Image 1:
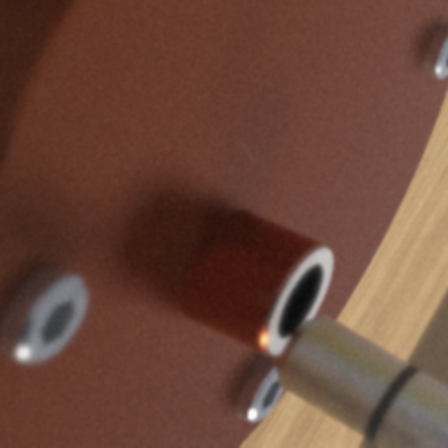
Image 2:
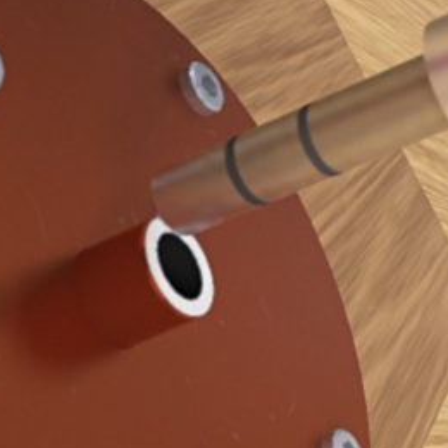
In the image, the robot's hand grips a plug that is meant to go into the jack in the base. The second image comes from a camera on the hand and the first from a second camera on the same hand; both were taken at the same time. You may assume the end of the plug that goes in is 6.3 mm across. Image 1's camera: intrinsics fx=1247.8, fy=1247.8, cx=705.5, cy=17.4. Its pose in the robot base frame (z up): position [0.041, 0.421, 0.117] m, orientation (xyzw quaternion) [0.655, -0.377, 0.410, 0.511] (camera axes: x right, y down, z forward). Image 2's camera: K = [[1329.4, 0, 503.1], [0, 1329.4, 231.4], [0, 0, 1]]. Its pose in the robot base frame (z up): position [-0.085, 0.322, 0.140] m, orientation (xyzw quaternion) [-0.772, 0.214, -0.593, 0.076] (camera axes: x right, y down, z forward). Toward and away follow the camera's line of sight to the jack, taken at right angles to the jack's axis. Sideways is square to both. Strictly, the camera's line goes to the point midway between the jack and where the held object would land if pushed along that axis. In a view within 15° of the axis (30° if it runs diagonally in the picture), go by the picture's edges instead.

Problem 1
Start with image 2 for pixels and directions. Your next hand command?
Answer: Swing the plug's back end 6° away from the camera, pivoting on its leading end. Shift the plug 5.4 mm down in the image and 2.5 mm away from the camera. Then slide it straight in.
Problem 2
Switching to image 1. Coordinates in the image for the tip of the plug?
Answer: (294, 344)
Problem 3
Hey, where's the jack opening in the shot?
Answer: (300, 300)
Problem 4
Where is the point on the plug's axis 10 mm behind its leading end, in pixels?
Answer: (399, 407)
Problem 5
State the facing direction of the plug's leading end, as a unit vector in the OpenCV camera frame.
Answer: [-0.87, -0.47, 0.13]
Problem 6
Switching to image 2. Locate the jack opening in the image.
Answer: (179, 266)
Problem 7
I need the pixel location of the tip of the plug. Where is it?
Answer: (168, 205)
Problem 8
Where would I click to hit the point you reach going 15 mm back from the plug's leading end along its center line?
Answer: (305, 146)
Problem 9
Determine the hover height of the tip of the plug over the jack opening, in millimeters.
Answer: 3.0
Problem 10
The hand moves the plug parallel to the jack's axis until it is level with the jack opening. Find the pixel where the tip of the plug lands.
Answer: (140, 218)
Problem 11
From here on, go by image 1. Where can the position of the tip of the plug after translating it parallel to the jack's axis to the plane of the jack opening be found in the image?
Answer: (262, 329)
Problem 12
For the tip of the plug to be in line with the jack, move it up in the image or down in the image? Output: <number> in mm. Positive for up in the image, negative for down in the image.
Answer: +3.3
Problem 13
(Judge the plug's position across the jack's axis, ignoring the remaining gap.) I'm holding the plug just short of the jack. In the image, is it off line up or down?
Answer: down
